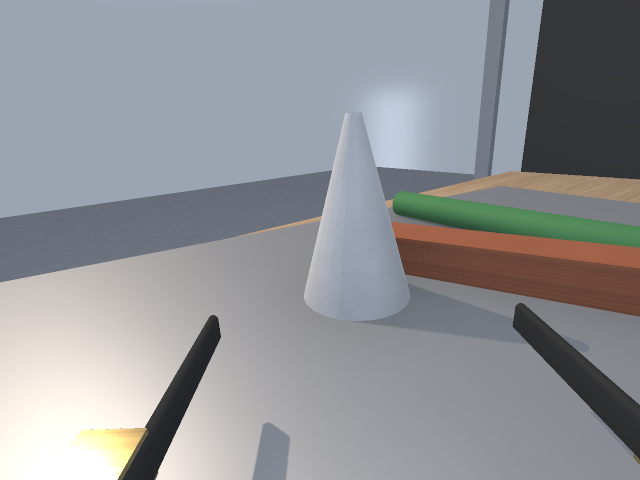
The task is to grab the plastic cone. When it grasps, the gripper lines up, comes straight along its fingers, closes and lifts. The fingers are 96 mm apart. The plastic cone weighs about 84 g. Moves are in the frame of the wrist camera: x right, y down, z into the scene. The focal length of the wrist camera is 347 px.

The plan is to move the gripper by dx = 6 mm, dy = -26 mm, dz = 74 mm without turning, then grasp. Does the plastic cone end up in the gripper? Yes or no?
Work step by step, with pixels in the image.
Open fingertips: (270, 244) and (448, 236)
Their height above the table: 28 mm
Way in: clear.
The fingers overlap it by 28 mm from their tips.
Width at the pads: 43 mm
Once gripped, the pads press on it about 15° from head-on.
Weight: about 84 g
Center of mass: (355, 247)
The pads can hold that.
Answer: Yes

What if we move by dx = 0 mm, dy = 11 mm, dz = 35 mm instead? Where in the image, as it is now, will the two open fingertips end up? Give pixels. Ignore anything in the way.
(243, 332) and (466, 323)

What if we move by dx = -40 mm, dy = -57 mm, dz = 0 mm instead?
(99, 154) and (389, 140)

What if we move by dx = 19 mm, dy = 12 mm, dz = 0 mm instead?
(277, 362) and (570, 352)

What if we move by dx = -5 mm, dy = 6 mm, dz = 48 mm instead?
(238, 313) and (443, 305)
